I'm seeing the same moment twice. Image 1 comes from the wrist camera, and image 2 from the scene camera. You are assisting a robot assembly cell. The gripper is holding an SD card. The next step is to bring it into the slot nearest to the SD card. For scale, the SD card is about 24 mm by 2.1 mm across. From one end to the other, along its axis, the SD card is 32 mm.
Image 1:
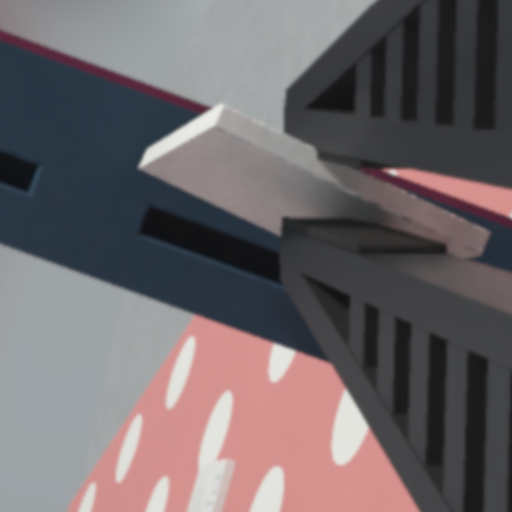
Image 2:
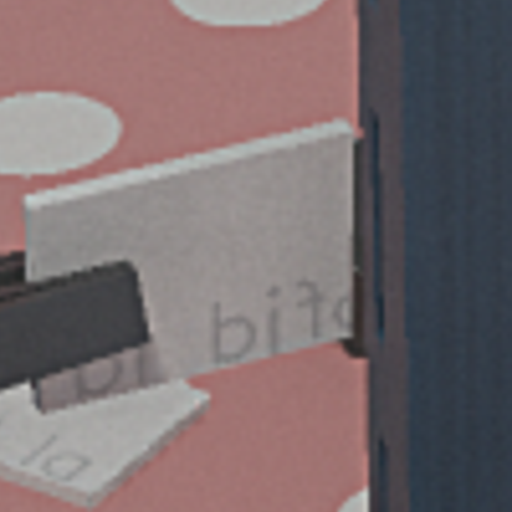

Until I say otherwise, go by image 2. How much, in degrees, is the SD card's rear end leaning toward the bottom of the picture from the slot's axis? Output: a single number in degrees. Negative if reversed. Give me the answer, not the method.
6
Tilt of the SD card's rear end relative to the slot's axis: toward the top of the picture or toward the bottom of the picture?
down
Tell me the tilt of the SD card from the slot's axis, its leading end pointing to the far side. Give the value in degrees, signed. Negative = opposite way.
9
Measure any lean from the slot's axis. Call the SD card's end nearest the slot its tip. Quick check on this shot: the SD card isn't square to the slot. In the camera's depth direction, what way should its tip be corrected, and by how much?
Toward the camera, 9°
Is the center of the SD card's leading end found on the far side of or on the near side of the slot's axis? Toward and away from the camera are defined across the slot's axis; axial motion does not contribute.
near side
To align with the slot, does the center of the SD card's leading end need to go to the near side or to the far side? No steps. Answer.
far side
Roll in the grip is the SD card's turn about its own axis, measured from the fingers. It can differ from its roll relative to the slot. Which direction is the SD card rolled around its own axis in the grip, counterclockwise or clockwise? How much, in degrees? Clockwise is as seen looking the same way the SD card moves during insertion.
clockwise, 25 degrees
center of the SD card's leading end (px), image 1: [252, 211]
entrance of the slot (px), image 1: [260, 261]
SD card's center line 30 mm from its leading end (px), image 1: [344, 181]
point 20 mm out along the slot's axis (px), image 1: [303, 290]
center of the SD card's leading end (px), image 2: [349, 229]
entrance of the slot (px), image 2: [377, 230]
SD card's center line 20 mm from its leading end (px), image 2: [151, 278]
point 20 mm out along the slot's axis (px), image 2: [171, 258]
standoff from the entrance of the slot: 3.6 mm
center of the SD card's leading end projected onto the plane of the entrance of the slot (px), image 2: [387, 224]
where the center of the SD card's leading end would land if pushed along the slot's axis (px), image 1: [245, 207]
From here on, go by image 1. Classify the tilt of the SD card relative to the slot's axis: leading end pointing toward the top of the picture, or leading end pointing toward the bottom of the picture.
down
